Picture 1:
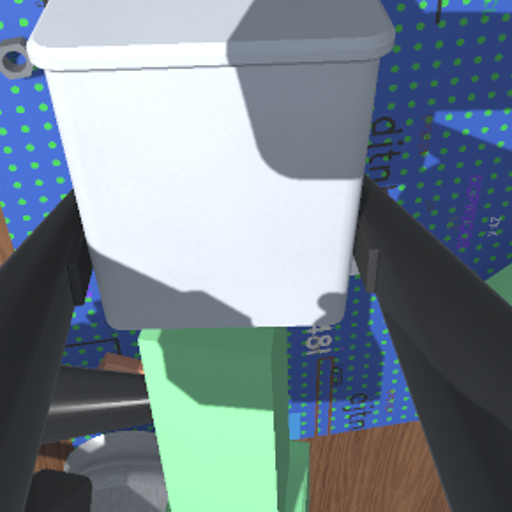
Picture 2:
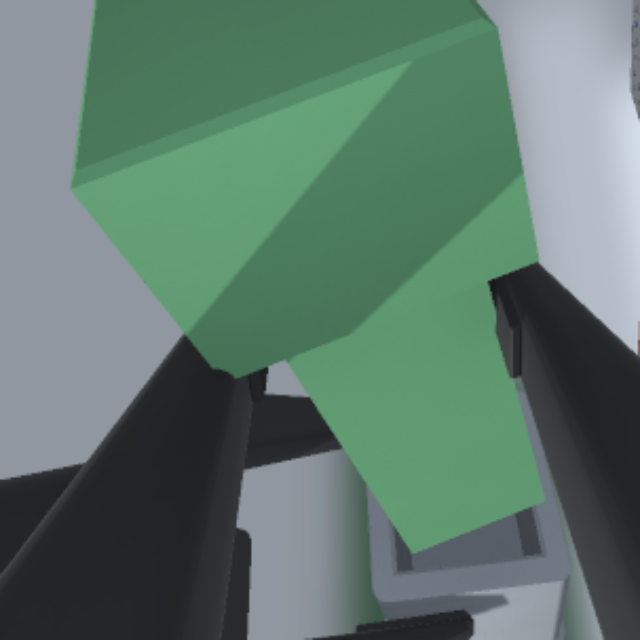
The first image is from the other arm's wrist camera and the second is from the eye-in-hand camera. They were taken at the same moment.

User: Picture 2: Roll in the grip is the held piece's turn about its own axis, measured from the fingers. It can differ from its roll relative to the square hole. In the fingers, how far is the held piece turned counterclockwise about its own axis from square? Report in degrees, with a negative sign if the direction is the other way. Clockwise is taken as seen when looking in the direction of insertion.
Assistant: +11
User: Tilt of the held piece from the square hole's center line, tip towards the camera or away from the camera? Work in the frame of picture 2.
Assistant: Towards
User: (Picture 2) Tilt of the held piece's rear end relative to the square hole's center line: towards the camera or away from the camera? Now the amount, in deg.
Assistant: Away, 2°
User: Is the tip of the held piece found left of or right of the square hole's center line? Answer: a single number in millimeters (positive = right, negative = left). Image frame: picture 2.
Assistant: +0.2
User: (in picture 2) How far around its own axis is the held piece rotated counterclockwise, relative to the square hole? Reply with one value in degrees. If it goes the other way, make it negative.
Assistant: +11
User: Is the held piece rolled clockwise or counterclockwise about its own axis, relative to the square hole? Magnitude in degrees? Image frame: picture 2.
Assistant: Counterclockwise, 11°
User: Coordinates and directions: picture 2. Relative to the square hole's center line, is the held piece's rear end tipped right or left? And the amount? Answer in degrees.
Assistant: Left, 8°
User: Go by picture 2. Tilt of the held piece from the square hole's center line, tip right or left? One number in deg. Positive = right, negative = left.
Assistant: +8
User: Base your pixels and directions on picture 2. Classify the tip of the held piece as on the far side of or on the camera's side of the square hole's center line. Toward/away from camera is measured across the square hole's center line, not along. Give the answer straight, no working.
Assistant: Camera's side
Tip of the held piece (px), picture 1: (216, 295)
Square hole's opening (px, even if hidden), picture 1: (223, 235)
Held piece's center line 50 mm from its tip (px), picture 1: (229, 428)
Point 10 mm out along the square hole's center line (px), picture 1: (225, 265)
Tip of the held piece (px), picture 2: (455, 460)
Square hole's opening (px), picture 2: (458, 486)
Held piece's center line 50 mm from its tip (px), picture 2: (402, 337)
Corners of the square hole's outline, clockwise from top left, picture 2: (385, 428), (511, 412), (542, 552), (396, 570)
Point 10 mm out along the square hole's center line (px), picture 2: (456, 469)
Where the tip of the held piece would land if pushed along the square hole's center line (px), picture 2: (460, 496)
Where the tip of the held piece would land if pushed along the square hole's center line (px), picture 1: (212, 235)
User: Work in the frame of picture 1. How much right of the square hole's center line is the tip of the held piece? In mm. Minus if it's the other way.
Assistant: -2.5
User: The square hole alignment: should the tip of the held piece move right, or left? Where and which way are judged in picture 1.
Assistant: Right
